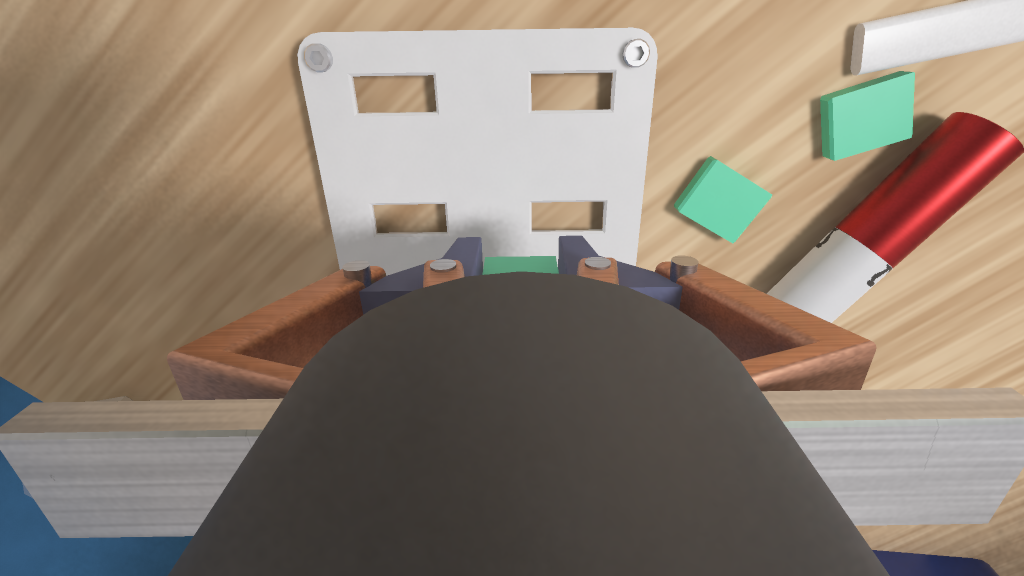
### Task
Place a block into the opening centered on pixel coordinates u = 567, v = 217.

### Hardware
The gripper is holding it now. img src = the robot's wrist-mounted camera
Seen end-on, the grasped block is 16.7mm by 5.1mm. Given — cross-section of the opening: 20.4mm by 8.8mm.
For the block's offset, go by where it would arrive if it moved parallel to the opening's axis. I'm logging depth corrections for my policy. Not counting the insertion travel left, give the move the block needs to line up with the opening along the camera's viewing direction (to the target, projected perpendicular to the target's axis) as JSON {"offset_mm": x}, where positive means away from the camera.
{"offset_mm": -1.3}
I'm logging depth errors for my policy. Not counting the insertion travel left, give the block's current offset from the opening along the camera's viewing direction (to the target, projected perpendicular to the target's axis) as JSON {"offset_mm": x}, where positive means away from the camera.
{"offset_mm": 1.3}
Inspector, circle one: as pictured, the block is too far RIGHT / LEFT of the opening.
Left
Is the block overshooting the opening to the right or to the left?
left
